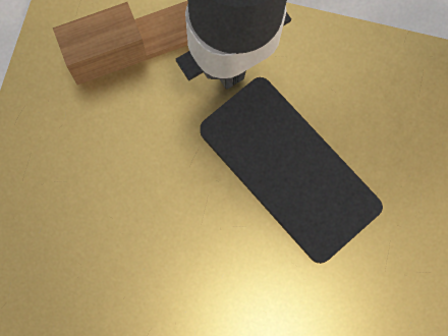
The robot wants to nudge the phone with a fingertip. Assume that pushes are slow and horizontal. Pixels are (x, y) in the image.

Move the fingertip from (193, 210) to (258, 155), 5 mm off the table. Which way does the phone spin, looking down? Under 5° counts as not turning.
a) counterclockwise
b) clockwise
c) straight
b
